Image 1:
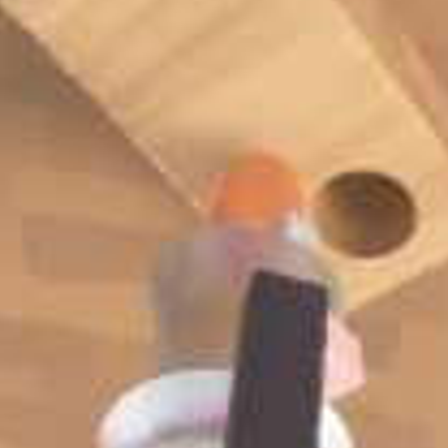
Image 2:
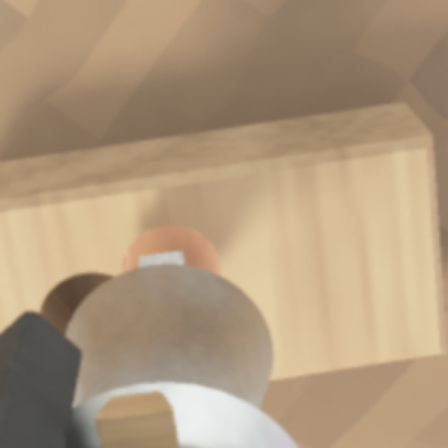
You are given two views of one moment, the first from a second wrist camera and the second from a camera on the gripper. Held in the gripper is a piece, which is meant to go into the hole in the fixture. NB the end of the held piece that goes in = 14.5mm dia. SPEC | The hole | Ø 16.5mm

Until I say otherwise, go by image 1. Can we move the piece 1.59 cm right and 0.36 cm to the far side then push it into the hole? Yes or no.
Yes. It's already straight, so go ahead.
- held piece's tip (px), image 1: (262, 184)
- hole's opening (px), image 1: (364, 215)
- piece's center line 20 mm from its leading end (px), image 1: (251, 269)
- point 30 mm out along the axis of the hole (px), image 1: (354, 343)
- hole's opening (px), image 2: (92, 320)
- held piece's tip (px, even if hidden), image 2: (171, 258)
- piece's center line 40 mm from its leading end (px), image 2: (166, 420)
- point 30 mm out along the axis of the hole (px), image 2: (82, 440)
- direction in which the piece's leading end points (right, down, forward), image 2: [-0.03, -0.31, 0.95]
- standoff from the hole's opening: 0.11 cm
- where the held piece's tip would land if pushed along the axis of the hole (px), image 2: (171, 255)
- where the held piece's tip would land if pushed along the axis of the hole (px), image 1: (263, 179)
